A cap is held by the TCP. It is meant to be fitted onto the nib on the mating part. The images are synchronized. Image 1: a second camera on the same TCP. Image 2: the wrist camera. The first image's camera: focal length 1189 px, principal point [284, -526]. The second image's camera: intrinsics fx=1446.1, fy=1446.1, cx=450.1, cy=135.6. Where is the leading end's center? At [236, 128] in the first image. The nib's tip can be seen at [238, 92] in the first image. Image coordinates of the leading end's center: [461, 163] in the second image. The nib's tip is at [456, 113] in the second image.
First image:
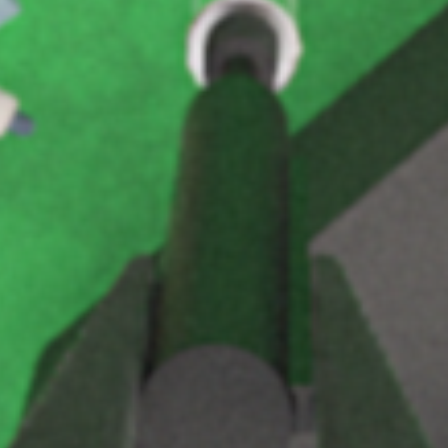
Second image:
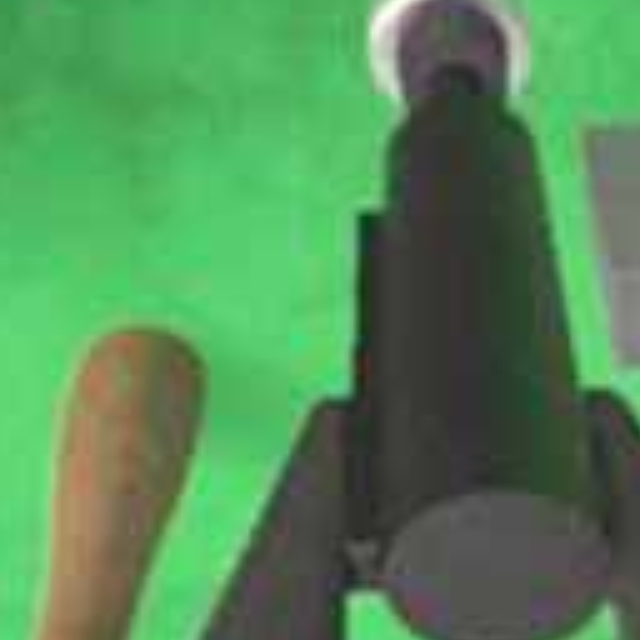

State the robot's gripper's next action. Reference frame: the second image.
It's lined up and straight, so push it straight on.
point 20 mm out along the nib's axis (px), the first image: [233, 166]
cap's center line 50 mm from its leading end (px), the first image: [217, 388]
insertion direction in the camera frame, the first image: [0.00, 0.00, 1.00]
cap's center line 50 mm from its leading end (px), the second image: [494, 528]
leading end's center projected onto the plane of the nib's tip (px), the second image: [456, 113]
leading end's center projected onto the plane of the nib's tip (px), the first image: [238, 92]
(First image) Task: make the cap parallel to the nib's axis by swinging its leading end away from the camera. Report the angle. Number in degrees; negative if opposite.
0.0
